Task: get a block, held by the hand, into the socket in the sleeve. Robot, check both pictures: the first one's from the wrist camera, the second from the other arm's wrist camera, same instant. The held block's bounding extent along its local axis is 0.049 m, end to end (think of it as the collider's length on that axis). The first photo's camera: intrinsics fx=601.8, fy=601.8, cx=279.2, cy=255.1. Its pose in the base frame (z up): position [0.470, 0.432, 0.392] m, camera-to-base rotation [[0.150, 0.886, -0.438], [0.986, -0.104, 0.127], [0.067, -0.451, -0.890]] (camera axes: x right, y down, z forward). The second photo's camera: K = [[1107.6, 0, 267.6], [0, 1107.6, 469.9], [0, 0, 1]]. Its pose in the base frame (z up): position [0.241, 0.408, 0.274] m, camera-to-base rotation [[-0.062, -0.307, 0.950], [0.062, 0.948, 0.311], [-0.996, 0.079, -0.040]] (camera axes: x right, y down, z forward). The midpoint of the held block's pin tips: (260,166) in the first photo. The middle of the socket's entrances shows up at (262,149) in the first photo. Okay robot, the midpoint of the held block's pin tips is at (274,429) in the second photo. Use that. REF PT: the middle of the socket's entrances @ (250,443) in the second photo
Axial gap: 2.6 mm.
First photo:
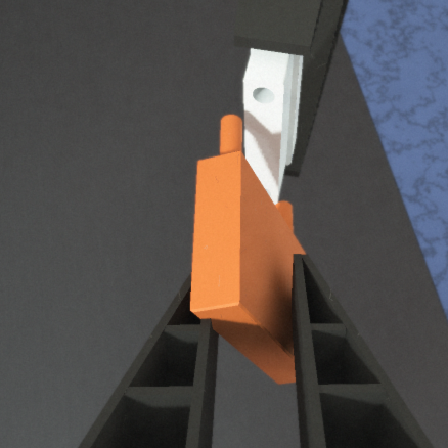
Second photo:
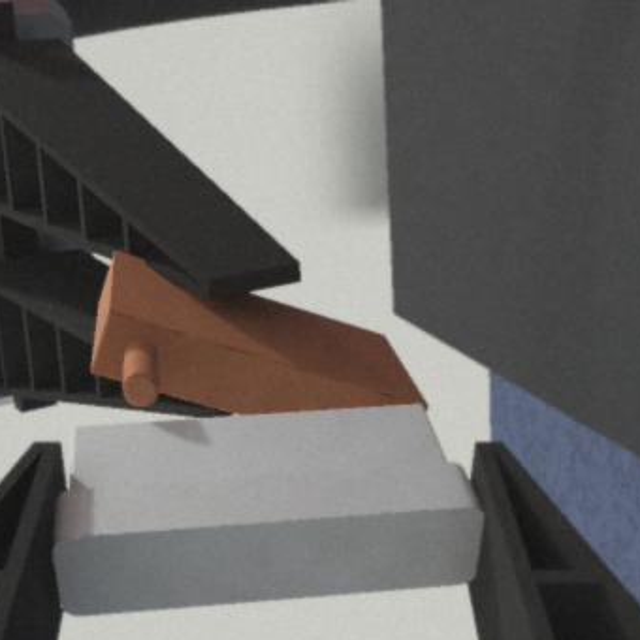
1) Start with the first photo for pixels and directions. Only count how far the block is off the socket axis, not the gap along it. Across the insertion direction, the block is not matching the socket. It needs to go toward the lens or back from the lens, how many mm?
Toward the lens, 4 mm.
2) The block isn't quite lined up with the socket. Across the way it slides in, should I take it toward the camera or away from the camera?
toward
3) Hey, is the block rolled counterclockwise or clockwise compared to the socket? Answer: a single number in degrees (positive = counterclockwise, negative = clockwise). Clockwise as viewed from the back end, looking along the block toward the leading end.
21
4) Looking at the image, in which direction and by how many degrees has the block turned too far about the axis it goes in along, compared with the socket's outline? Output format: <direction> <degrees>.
counterclockwise 21
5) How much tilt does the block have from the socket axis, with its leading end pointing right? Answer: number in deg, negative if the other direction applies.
-11
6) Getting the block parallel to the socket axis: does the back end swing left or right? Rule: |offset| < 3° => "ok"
left
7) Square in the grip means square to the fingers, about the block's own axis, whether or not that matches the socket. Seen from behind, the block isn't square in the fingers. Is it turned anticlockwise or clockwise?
anticlockwise
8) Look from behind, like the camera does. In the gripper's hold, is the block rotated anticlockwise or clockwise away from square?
It's rotated anticlockwise by 21 degrees.
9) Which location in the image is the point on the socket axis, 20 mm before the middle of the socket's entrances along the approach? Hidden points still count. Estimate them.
(247,215)
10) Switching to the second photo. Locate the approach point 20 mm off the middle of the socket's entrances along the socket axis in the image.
(235,365)
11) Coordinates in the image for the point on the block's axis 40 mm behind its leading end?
(248,334)
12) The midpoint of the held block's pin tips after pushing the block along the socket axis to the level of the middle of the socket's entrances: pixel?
(277,440)
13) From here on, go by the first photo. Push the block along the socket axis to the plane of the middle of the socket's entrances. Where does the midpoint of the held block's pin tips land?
(261,158)
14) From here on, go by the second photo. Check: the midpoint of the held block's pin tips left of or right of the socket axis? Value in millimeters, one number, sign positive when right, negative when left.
4
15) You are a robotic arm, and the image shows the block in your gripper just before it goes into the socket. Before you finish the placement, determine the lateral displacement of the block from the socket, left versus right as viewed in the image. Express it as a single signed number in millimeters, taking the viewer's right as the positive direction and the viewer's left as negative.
+4 mm
